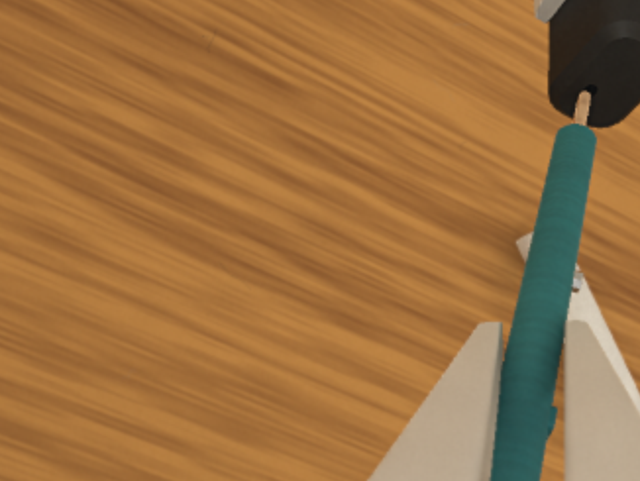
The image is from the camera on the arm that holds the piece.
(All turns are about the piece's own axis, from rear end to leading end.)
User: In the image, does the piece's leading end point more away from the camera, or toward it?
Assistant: Away

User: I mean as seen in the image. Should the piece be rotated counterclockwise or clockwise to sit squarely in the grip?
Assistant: Counterclockwise
